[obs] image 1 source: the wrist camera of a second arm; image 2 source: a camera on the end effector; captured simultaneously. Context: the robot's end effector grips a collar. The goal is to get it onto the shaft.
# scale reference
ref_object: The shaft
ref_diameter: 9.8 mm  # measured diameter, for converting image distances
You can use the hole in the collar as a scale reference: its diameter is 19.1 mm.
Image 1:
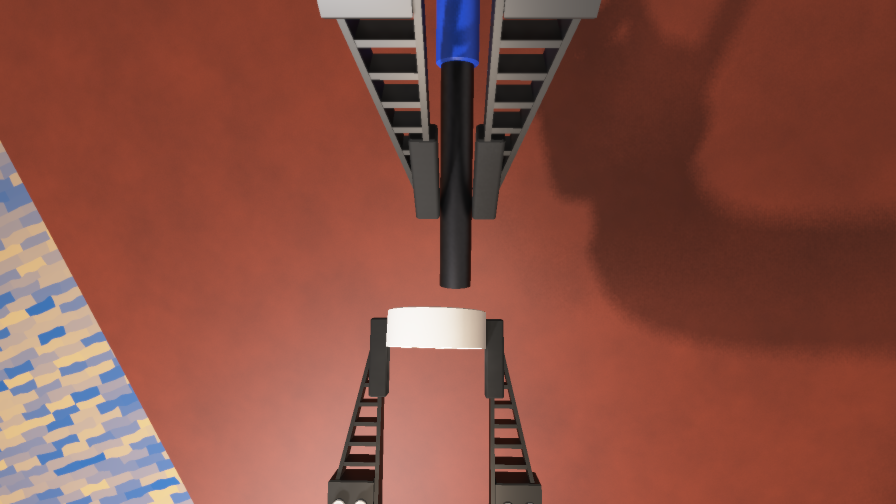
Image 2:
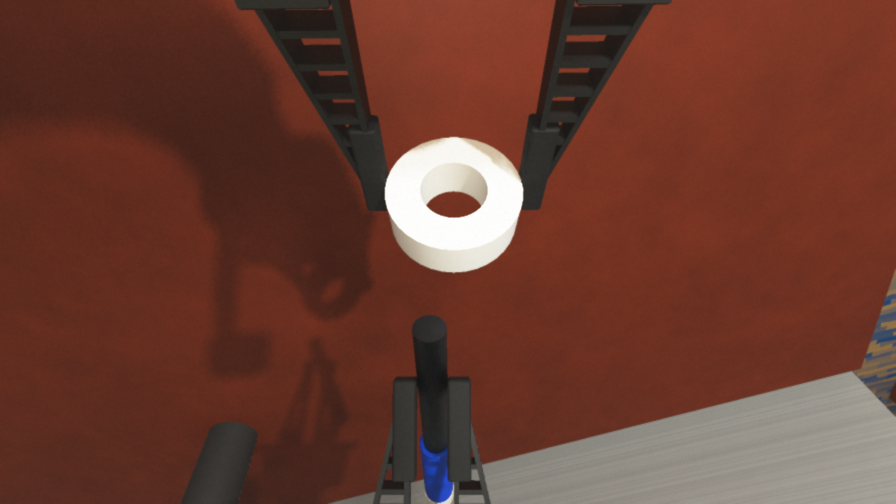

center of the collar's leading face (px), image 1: (437, 311)
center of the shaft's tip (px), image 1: (455, 285)
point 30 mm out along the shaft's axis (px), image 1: (454, 374)
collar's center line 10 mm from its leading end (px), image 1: (436, 337)
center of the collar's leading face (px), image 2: (453, 216)
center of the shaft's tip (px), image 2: (429, 328)
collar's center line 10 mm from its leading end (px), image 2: (453, 197)
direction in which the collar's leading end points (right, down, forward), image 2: [0.00, 0.47, 0.88]
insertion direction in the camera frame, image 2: [0.01, 0.77, 0.64]
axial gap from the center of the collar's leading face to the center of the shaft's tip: 18 mm
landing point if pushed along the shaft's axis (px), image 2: (453, 259)
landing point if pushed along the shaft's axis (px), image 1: (437, 267)
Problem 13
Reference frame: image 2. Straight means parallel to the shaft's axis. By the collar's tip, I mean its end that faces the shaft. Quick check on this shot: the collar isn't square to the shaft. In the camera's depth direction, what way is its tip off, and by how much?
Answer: Away from the camera, 22°
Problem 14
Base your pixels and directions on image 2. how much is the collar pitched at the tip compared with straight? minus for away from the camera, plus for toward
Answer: -22°
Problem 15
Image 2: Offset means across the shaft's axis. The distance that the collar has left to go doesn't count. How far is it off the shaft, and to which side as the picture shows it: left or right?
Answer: 8 mm to the right
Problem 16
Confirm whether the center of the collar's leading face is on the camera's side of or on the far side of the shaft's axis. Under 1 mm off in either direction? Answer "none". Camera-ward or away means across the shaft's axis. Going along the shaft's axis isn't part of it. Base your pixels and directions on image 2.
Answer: far side
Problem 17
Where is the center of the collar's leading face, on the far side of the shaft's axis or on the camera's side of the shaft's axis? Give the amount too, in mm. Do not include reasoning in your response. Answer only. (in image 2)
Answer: 29 mm to the far side
